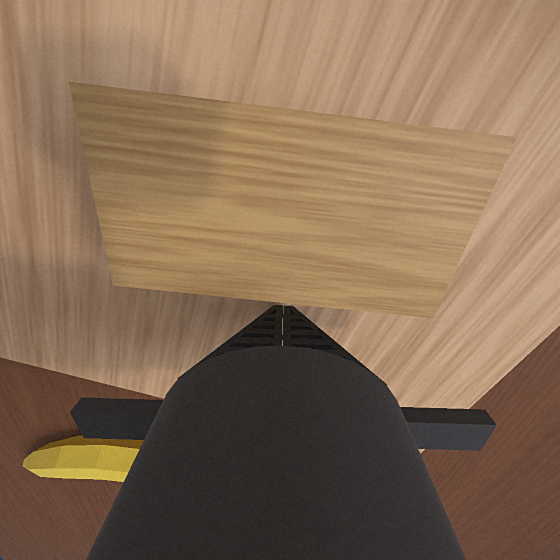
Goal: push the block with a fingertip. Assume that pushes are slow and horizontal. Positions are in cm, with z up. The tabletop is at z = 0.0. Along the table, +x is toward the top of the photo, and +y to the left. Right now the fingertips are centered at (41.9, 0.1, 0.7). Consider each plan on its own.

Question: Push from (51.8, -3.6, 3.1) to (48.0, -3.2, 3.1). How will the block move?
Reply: It slides, and turns clockwise by about 30° (seen from above).

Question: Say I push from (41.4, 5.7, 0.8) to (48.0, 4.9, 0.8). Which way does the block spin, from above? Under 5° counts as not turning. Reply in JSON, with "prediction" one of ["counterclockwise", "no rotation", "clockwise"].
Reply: {"prediction": "clockwise"}

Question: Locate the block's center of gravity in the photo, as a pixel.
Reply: (285, 203)
